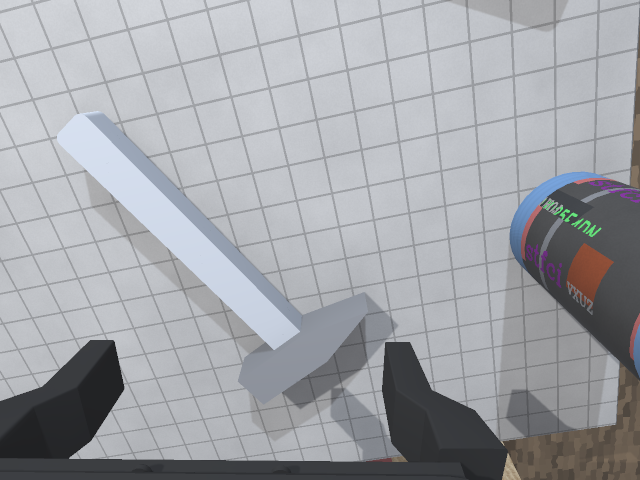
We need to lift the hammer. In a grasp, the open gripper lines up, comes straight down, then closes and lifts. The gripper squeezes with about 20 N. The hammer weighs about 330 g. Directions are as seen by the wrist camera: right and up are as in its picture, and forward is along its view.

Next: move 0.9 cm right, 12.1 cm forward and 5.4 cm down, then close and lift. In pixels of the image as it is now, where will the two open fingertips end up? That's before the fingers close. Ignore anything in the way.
(220, 392) and (369, 393)

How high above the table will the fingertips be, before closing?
0.5 cm

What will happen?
A finger catches its edge, and pushes it aside.

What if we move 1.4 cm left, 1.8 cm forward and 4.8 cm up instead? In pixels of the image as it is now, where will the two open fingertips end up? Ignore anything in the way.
(106, 238) and (343, 239)

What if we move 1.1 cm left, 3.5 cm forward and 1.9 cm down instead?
(132, 383) and (347, 385)
